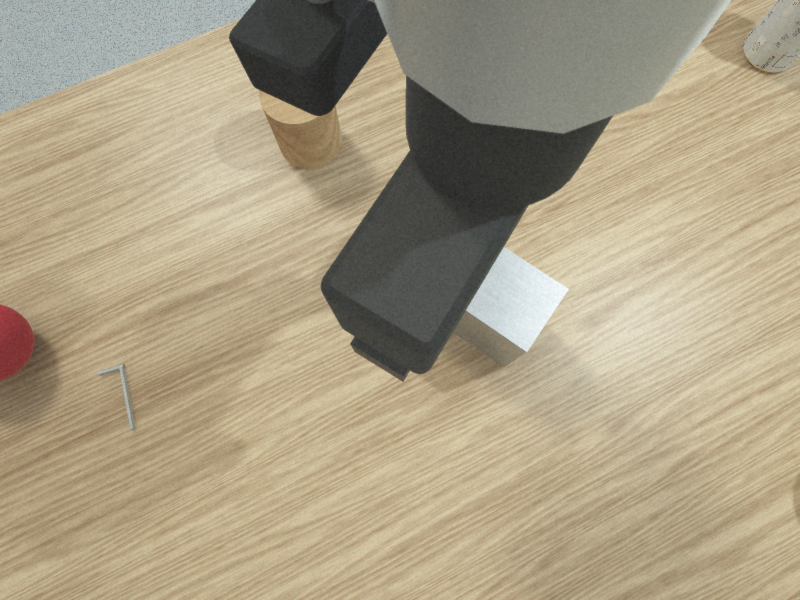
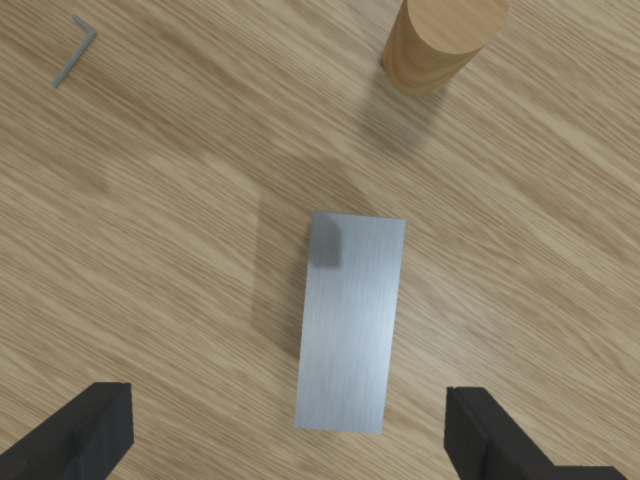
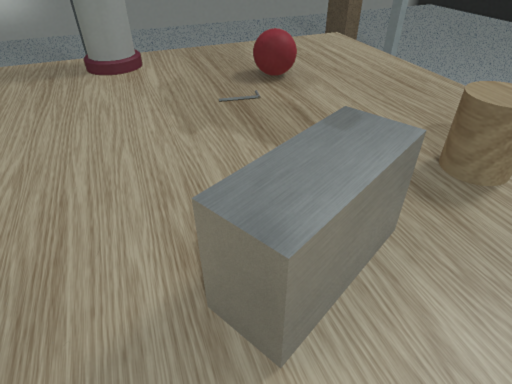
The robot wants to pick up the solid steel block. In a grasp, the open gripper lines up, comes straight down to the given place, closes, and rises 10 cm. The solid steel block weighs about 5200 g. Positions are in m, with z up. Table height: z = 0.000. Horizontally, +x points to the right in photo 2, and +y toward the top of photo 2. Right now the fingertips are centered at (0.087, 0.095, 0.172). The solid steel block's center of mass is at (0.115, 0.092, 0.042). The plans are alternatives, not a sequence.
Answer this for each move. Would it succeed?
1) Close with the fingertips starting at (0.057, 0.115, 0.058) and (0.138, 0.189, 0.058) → No
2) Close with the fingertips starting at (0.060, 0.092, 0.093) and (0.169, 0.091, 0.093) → No
